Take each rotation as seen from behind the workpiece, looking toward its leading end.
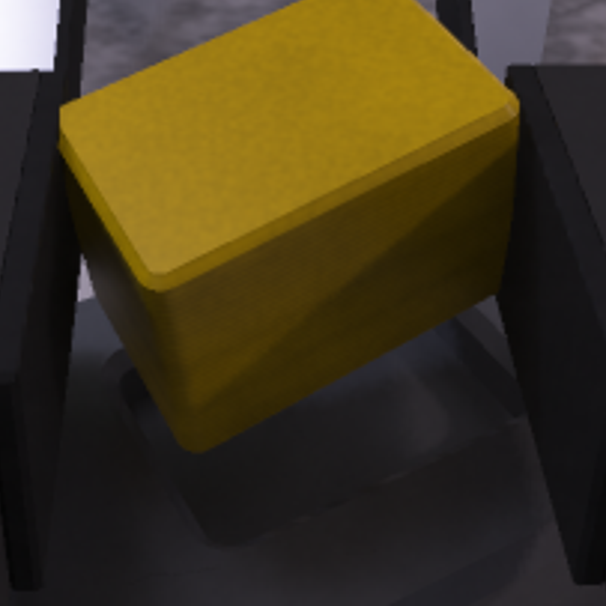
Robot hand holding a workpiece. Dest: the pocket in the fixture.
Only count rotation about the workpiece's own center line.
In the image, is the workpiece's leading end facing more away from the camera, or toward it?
Away
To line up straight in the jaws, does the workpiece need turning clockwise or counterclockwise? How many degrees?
Clockwise, 27.2°
